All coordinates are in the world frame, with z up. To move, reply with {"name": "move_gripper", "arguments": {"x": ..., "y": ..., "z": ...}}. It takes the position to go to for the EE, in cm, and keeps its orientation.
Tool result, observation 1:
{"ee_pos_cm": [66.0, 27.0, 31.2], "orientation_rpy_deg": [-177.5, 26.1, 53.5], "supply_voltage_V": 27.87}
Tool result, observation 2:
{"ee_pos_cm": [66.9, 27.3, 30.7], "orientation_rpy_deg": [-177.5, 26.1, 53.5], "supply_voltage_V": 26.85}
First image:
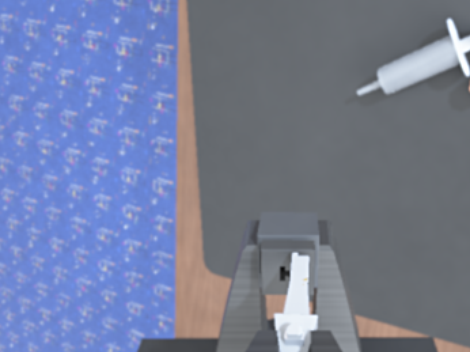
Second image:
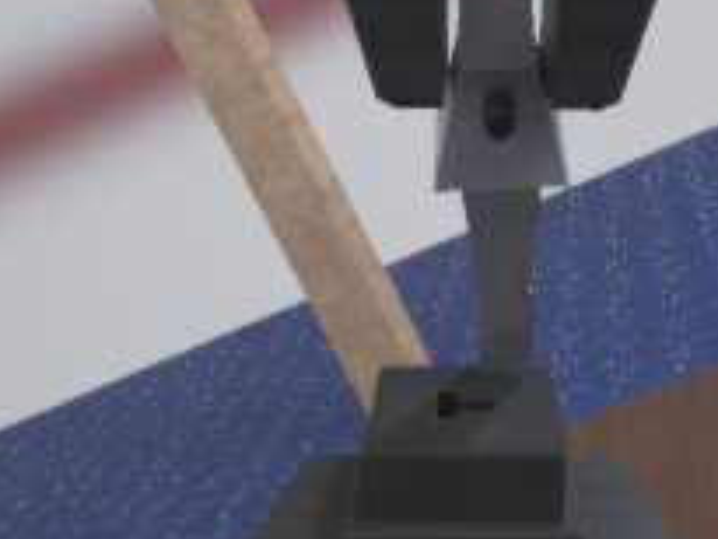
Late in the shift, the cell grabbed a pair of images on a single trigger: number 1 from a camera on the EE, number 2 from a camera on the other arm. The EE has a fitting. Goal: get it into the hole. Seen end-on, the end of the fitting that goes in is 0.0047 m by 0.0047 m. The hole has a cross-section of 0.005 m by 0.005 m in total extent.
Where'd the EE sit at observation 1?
[66.0, 27.0, 31.2]
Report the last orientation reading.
[-177.5, 26.1, 53.5]
